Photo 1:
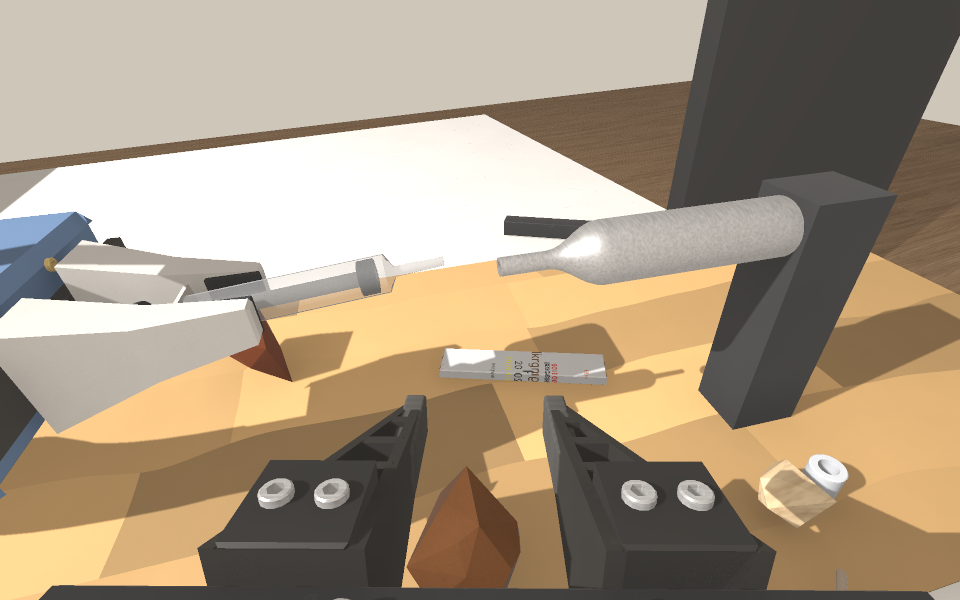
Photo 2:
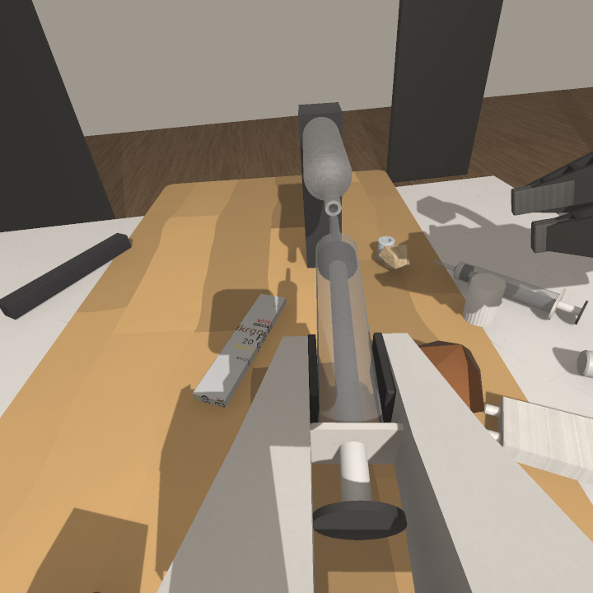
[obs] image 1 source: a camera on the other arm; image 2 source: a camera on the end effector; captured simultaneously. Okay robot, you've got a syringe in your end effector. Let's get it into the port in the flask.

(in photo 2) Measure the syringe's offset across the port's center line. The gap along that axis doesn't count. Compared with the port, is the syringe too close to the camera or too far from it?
Too close
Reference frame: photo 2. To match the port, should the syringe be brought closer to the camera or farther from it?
Farther
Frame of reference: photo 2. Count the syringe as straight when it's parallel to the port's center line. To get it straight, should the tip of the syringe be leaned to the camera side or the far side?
Lean it 5° to the far side.
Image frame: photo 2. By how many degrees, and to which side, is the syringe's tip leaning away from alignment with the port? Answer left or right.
3 degrees, right
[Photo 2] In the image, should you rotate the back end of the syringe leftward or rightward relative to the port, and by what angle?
Rightward, 3°
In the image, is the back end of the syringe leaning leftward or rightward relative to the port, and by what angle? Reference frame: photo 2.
Leftward, 3°
